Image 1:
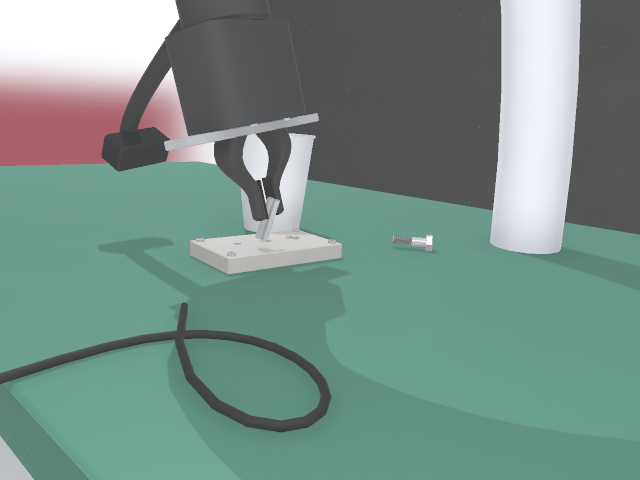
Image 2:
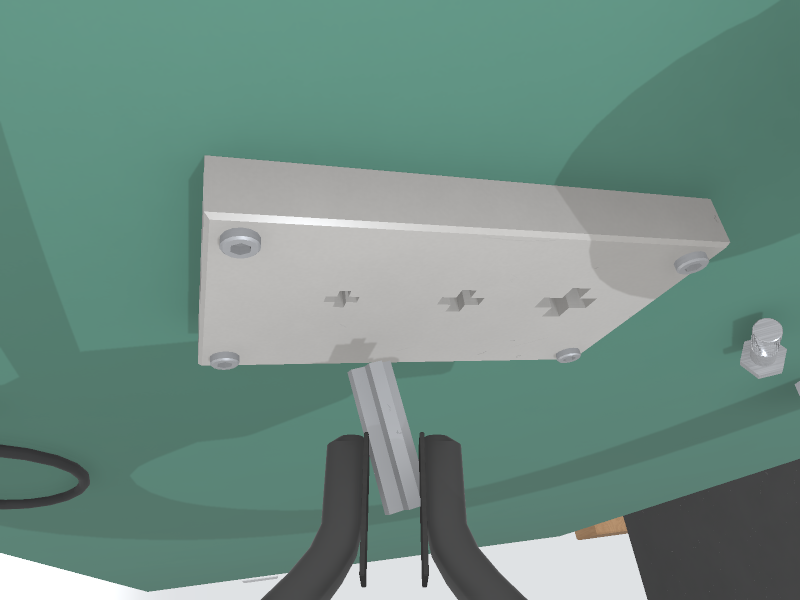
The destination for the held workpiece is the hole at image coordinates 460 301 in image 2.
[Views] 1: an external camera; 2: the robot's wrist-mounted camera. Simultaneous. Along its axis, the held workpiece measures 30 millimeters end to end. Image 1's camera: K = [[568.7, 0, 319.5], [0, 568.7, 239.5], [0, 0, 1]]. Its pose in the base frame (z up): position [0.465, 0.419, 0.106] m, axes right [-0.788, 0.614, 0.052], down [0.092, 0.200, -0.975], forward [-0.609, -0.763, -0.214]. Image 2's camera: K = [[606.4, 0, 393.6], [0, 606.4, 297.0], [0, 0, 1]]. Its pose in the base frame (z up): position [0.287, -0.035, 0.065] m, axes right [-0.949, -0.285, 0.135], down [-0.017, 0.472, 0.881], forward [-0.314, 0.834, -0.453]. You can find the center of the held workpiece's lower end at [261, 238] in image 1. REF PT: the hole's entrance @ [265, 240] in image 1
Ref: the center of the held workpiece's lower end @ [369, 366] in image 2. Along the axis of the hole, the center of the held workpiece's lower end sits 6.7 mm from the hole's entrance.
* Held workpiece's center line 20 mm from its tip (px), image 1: [269, 212]
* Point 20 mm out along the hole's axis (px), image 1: [266, 214]
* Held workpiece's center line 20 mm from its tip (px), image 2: [394, 458]
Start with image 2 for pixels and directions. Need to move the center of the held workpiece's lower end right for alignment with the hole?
Yes
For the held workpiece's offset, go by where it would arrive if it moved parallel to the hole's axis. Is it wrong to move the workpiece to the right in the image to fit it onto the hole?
No
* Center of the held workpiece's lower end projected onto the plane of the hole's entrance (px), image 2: [365, 338]
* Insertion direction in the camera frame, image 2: [-0.13, -0.88, 0.45]
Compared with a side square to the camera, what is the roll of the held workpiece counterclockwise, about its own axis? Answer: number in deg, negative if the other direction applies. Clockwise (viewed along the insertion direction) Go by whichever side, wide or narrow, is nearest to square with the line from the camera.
-19.8
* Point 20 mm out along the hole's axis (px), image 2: [480, 394]
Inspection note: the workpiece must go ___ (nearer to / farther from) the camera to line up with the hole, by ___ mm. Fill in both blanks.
Nearer to, 10.7 mm
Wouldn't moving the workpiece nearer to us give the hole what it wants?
Yes
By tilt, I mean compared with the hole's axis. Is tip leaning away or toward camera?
toward
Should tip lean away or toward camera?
away
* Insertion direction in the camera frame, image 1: [-0.05, 0.98, 0.21]
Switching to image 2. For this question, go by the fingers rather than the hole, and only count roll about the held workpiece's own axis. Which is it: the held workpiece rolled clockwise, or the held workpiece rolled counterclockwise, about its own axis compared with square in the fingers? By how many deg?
20.1 degrees clockwise
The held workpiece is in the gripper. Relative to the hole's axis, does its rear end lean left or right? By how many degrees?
7.0 degrees right
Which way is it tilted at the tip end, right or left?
left
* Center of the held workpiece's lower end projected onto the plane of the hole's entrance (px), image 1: [261, 247]
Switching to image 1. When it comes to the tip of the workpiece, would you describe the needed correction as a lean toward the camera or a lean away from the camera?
Toward
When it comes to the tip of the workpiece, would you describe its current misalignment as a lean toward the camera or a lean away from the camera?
Away
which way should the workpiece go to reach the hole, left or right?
right
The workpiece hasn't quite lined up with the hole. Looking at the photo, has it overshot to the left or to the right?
It has overshot to the left.
